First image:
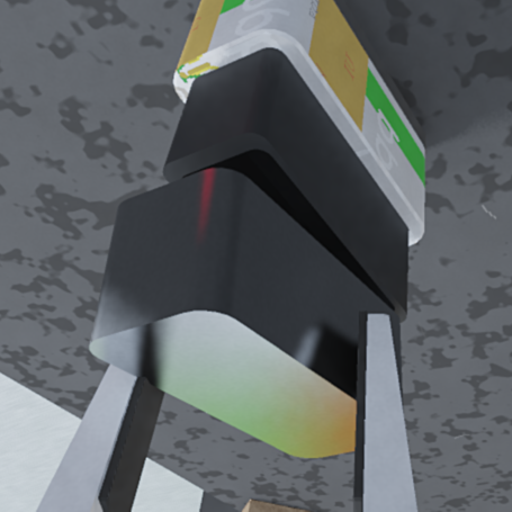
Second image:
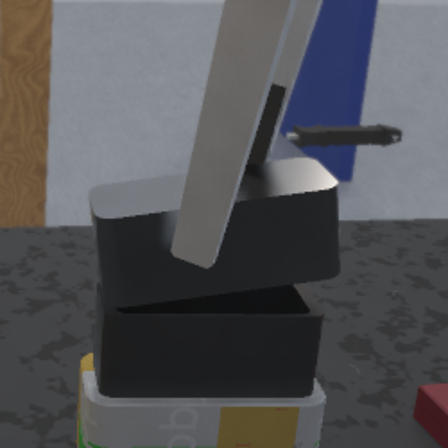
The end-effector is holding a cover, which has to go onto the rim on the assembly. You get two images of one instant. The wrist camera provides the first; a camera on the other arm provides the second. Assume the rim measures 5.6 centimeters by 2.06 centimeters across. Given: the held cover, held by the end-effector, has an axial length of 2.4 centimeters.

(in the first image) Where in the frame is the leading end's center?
x=275, y=272
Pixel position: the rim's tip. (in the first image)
x=296, y=251
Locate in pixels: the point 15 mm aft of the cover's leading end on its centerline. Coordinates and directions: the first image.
x=270, y=348
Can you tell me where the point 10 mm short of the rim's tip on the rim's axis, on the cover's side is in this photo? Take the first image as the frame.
x=290, y=294
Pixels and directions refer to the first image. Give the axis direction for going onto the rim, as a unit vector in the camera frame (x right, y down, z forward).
[0.04, -0.75, 0.66]
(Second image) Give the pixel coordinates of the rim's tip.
x=207, y=297
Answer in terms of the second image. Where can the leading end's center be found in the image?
x=215, y=273
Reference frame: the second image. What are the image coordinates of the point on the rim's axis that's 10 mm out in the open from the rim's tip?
x=211, y=262
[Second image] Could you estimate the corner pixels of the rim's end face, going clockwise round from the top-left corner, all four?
x=95, y=279, x=303, y=280, x=327, y=316, x=104, y=315
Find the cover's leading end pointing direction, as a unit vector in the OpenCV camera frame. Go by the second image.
[0.13, 0.93, 0.33]
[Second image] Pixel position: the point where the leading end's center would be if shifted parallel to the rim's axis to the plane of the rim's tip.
x=213, y=293
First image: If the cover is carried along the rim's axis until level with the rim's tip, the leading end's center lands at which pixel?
x=279, y=248
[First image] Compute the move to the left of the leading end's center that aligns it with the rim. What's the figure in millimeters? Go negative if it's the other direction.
-3.2
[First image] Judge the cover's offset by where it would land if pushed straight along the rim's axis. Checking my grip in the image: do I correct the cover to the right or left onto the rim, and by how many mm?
Right, 3.2 mm
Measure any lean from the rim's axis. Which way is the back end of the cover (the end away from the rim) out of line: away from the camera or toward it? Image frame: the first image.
Away from the camera
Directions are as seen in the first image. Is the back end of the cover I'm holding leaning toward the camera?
No.
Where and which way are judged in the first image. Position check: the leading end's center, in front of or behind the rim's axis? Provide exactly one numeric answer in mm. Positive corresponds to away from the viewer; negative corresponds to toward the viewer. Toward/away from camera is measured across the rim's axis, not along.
-0.1
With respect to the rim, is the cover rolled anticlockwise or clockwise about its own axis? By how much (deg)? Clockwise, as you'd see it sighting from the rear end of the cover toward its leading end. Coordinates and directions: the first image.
0 deg
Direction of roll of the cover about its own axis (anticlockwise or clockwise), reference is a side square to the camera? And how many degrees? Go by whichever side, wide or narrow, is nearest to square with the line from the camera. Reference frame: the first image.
Anticlockwise, 36 deg
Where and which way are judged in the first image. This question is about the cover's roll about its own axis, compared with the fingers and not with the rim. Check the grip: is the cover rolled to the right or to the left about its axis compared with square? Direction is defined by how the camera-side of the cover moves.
Left
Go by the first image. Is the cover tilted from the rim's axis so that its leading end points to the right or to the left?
Left
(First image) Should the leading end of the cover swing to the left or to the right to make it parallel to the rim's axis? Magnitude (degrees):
Right, 5 deg
